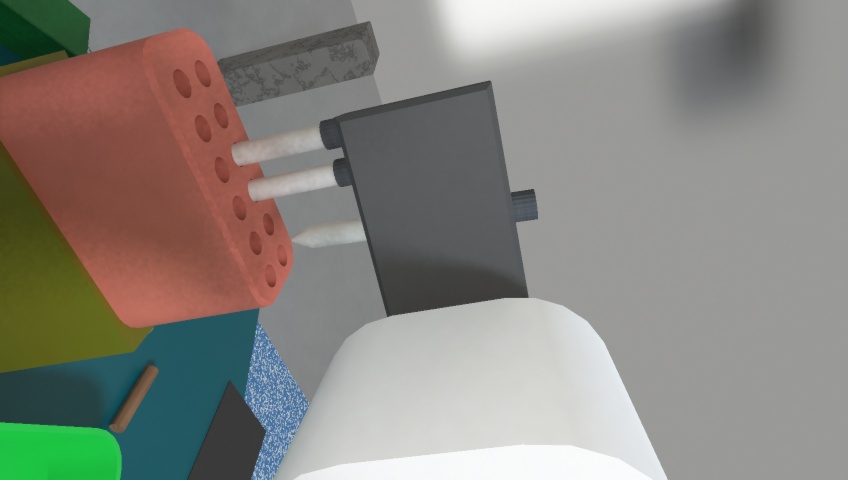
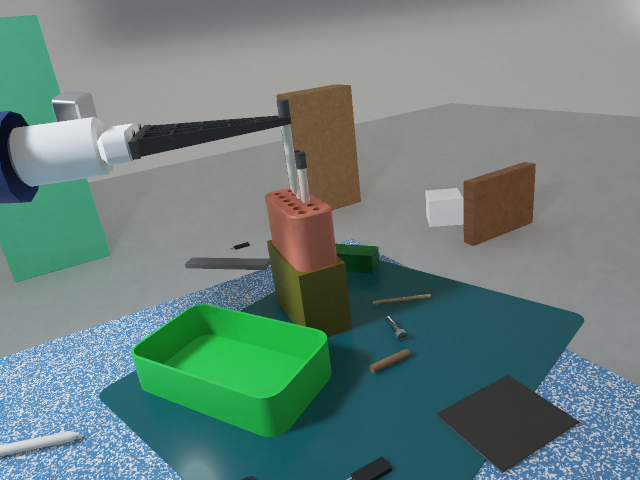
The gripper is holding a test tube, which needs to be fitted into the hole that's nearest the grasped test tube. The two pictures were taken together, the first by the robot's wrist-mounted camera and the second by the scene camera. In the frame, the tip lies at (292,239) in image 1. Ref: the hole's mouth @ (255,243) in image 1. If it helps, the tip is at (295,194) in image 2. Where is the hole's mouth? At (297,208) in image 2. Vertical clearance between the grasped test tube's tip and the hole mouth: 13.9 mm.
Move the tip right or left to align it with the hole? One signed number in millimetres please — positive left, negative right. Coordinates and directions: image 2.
0.1
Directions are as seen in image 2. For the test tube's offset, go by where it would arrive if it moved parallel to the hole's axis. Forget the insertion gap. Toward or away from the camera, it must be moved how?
Away from the camera
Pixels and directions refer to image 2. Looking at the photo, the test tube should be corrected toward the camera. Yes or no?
No
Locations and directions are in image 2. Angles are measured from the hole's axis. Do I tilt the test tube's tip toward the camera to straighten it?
Yes.
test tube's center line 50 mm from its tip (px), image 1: (430,219)
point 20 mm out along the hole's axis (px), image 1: (307,233)
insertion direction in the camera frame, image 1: [-0.97, 0.17, 0.16]
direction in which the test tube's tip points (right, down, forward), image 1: [-0.98, 0.14, 0.15]
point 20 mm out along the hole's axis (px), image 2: (294,187)
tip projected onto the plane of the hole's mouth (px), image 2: (297,208)
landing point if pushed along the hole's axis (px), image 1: (256,246)
